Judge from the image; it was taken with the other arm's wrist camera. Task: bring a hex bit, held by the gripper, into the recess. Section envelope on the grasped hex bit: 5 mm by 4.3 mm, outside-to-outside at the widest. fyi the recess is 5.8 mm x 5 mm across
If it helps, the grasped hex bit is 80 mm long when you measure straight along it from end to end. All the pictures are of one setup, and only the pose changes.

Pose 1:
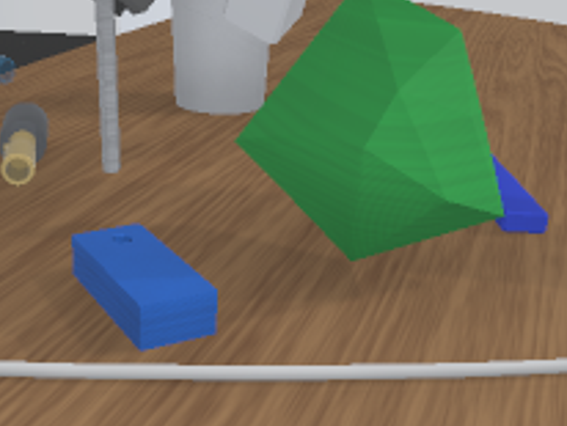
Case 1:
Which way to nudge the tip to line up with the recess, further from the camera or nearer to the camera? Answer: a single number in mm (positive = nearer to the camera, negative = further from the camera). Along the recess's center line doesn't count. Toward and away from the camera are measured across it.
1.2

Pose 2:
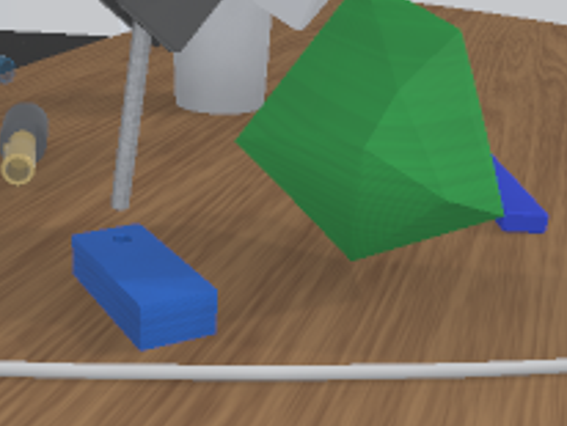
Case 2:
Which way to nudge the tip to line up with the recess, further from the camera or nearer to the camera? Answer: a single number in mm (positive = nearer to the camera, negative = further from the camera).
-2.6

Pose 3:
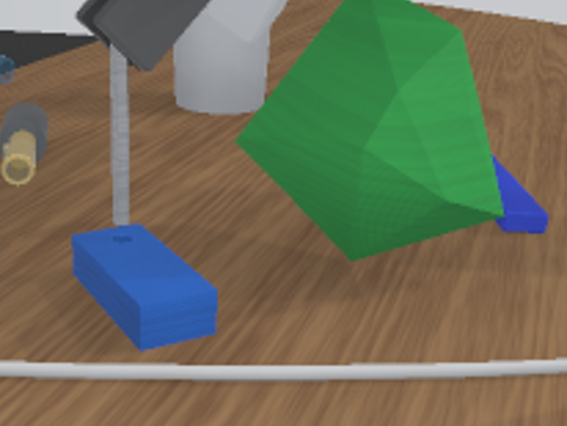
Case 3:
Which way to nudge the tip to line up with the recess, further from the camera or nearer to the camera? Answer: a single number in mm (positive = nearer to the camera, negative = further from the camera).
0.2

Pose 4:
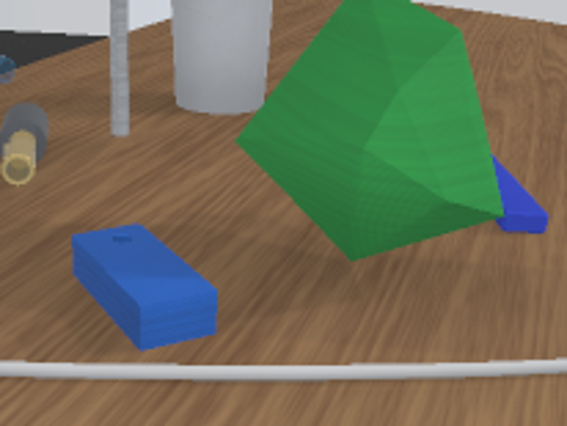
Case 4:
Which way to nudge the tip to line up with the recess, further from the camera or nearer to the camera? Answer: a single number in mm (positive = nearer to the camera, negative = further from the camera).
0.0

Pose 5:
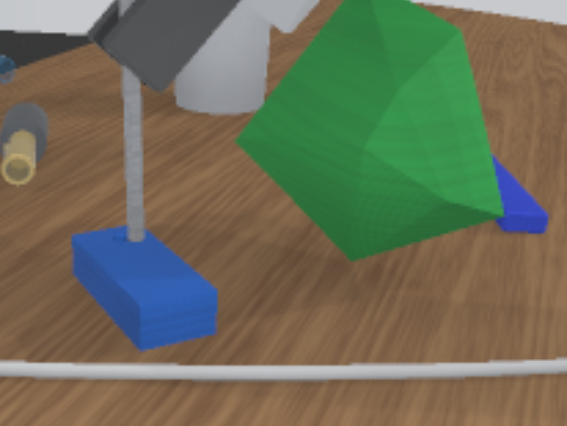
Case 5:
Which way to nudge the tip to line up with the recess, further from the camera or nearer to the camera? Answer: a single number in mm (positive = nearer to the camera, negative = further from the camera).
-1.2

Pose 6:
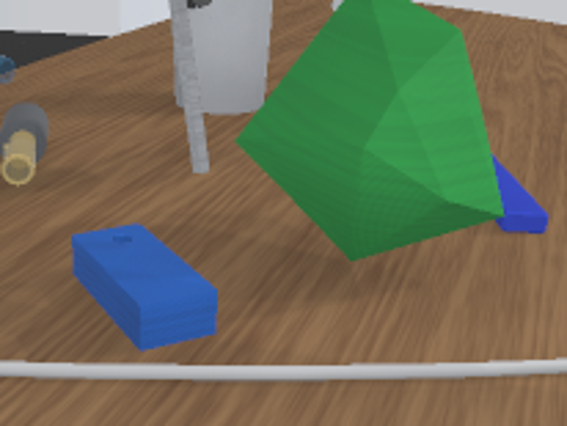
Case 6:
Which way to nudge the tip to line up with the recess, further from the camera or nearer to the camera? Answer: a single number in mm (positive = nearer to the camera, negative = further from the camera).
-3.4

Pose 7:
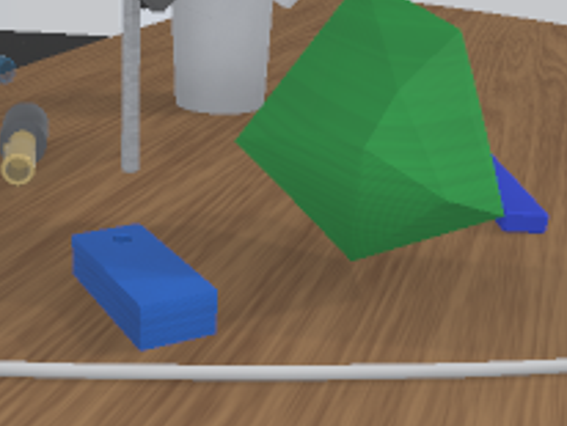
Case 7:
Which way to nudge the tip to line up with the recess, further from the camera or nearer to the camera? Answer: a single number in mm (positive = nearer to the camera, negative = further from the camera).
0.5

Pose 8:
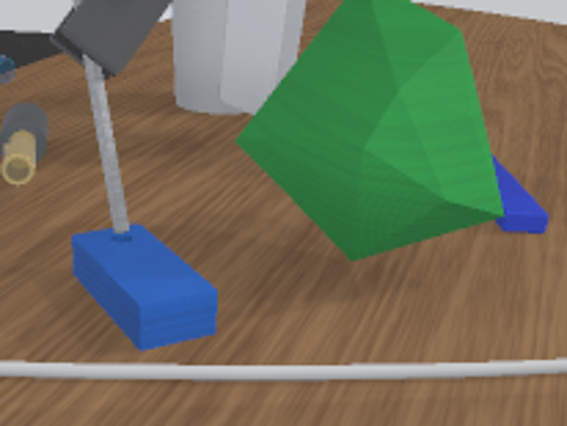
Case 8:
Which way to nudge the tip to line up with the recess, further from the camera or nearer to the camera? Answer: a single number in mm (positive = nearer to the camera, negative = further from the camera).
1.3
